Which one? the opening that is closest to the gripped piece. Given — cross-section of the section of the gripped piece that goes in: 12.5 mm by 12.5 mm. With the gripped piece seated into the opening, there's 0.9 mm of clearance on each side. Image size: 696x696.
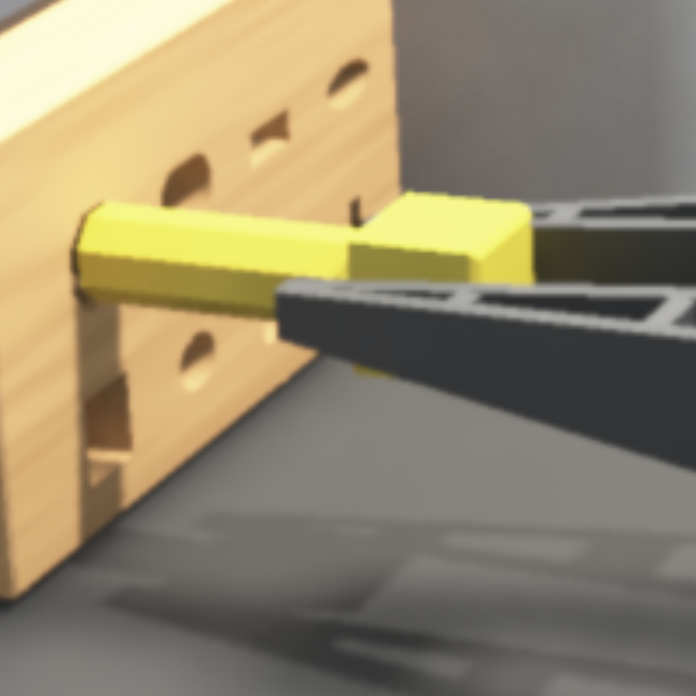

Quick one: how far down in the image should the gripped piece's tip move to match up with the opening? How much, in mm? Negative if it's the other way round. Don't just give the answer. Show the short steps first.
Tip at (98, 252), opening at (95, 257)
Gap along the axis ≈ 0.2 mm
Pushed straight in, it lands at (97, 252)
Its miss has a component of 5.0 px up in the image
Scale that way ≈ 7.22 px/mm
Offset = 5.0 / 7.22 = 0.7 mm
Final answer: 0.7
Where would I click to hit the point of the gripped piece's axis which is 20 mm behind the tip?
(226, 266)
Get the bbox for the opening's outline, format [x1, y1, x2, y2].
[69, 203, 121, 311]
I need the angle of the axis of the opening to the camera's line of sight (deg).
62
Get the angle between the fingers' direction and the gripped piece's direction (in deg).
0
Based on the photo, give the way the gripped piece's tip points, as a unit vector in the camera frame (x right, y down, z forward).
[-0.88, -0.11, 0.46]
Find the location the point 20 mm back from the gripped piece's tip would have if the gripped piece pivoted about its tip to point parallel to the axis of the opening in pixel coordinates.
(226, 266)
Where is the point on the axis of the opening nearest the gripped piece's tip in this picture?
(96, 257)
